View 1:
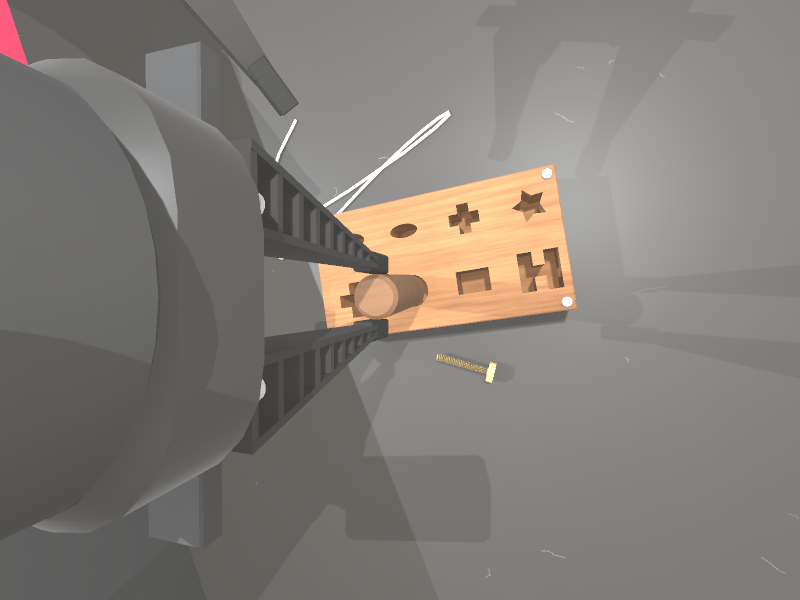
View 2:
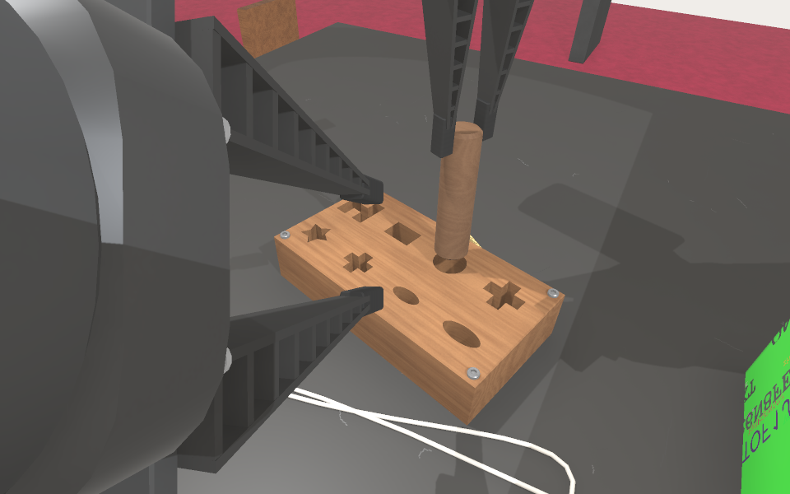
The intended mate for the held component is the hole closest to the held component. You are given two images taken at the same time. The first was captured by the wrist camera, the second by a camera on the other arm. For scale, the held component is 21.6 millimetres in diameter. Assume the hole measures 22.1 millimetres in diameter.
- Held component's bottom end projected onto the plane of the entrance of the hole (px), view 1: (412, 290)
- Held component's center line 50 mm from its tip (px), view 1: (391, 294)
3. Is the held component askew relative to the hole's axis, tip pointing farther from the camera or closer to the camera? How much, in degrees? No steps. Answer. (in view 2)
Closer, 4°
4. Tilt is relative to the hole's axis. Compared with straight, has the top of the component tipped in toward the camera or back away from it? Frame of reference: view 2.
It has tipped 4 degrees back away from the camera.
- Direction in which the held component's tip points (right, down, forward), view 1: [0.22, -0.06, 0.97]
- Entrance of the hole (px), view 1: (412, 290)
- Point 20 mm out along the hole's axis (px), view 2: (452, 238)
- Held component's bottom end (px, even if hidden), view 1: (409, 290)
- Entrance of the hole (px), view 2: (449, 262)
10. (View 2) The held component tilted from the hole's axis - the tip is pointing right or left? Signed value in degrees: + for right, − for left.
1
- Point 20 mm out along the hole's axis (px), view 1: (404, 290)
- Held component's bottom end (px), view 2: (450, 251)
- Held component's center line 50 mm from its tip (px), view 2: (457, 182)
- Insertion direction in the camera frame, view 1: [0.27, -0.02, 0.96]
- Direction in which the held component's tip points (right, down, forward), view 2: [-0.02, 0.80, 0.60]
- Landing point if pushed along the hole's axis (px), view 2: (449, 262)
